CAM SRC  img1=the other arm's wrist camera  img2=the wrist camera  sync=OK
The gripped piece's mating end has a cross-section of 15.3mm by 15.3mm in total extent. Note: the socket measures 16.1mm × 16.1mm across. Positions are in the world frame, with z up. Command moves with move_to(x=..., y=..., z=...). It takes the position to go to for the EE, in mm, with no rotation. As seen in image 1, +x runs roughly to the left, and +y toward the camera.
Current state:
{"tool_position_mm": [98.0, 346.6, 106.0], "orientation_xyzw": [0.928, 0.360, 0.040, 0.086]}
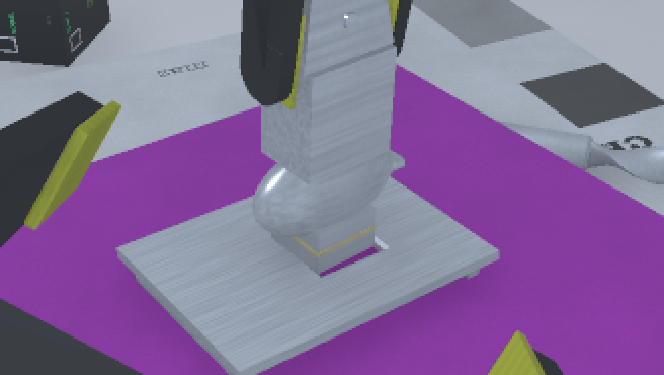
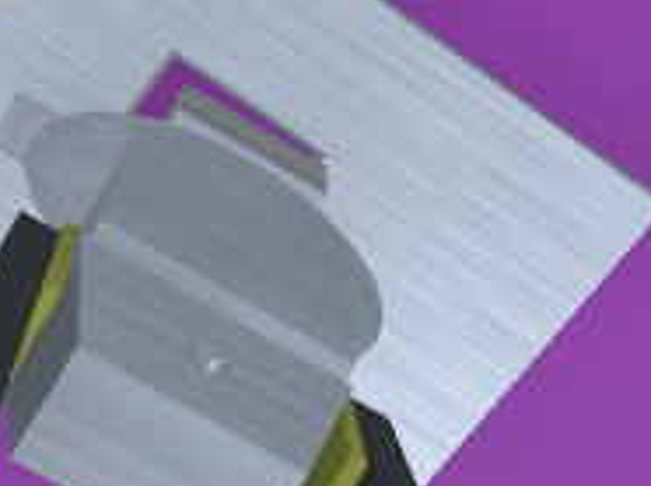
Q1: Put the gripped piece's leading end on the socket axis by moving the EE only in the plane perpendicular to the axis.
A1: move_to(x=96.2, y=345.2, z=106.0)
